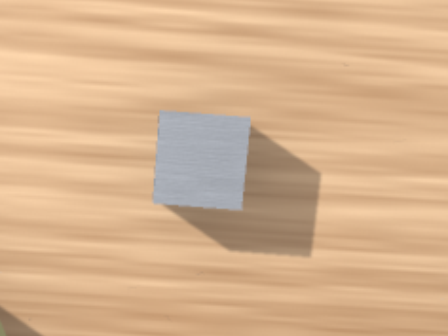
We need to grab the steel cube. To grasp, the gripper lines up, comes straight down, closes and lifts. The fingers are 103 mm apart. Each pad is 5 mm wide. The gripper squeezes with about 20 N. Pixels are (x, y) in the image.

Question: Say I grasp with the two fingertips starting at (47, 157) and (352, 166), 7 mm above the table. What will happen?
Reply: It's held firmly, and lifts cleanly.
